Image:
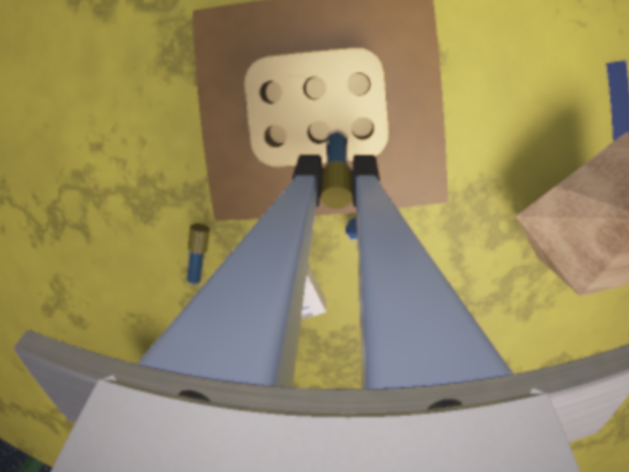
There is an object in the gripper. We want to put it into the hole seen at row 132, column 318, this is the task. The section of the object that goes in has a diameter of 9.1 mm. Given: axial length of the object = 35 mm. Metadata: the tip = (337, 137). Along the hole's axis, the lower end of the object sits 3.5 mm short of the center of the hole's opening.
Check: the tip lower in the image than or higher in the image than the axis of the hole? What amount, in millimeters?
Lower, 1.6 mm
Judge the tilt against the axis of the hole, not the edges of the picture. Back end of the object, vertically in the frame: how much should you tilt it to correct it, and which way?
30°, up
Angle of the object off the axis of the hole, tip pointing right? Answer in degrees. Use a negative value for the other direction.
-1
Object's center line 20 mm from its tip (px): (336, 168)
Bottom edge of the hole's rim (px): (318, 144)
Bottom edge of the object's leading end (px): (337, 144)
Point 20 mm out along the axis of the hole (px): (315, 138)
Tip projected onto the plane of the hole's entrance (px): (337, 136)
